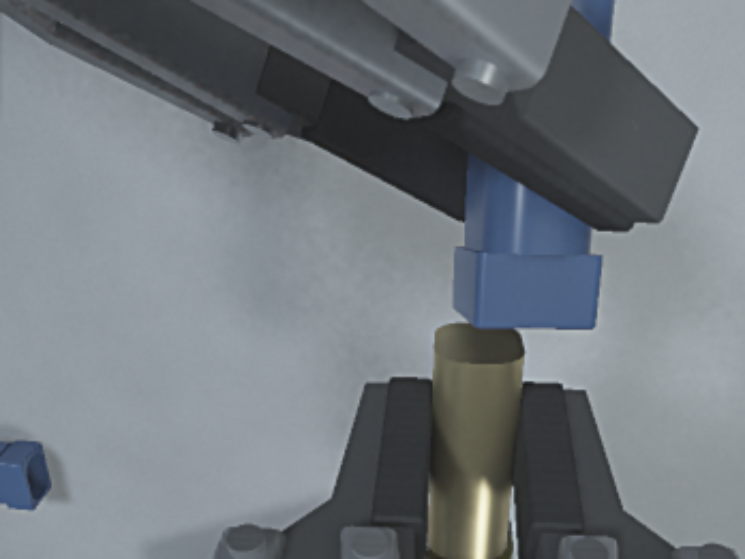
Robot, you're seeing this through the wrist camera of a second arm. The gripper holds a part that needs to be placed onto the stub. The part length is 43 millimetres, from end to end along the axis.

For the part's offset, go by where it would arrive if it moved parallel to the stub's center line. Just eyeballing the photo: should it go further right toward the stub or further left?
It should go further left.
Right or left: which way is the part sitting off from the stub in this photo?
right
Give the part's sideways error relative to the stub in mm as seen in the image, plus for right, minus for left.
+5.7 mm
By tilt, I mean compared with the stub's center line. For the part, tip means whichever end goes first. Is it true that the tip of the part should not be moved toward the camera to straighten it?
Yes
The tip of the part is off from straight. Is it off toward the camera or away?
toward
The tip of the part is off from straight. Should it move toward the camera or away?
away
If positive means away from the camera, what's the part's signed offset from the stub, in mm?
+3.8 mm
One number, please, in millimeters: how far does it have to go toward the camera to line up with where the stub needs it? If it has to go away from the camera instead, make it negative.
+3.8 mm
